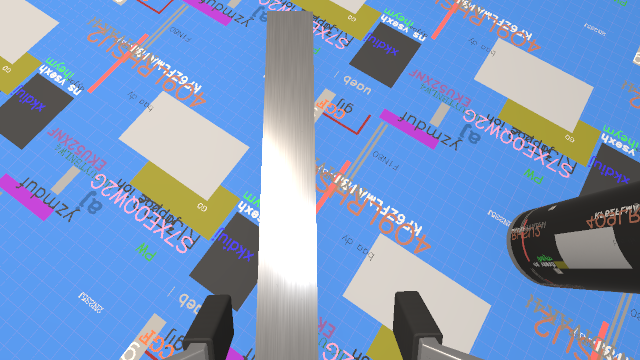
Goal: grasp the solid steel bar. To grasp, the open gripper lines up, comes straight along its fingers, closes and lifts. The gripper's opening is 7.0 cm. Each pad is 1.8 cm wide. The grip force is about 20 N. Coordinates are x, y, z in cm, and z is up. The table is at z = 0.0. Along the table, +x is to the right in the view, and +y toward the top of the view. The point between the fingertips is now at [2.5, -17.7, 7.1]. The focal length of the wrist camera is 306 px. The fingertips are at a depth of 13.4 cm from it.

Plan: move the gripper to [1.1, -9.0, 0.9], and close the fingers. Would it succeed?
Yes

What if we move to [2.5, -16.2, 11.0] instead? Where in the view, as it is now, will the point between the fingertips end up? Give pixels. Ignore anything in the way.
[314, 279]

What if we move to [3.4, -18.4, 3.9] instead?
[330, 318]
